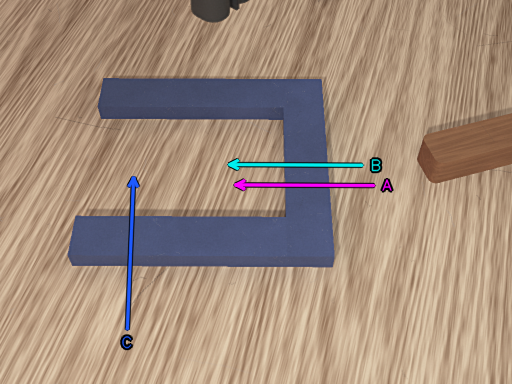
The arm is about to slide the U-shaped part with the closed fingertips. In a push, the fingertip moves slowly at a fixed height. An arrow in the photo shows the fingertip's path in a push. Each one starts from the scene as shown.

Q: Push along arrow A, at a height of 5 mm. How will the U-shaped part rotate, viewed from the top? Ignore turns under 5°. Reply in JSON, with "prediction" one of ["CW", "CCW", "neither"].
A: {"prediction": "CW"}

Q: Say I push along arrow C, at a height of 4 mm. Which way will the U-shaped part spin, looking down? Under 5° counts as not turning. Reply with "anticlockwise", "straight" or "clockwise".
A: clockwise
